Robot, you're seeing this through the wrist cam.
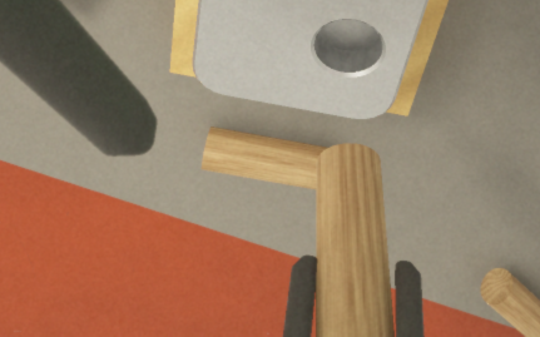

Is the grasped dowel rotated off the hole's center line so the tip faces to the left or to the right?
Left
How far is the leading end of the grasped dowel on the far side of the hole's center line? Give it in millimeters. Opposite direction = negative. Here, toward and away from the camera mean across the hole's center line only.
3.9
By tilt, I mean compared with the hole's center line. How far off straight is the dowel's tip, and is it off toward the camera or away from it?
6°, toward the camera
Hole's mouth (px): x=348, y=48
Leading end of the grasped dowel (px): x=348, y=162
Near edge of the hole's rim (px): x=349, y=21
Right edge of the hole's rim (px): x=382, y=51
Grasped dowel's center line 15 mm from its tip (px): x=351, y=243
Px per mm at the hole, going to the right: 4.8
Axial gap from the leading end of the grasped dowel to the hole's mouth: 26.5 mm
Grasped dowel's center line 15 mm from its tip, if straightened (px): x=344, y=236
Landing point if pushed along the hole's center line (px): x=354, y=63
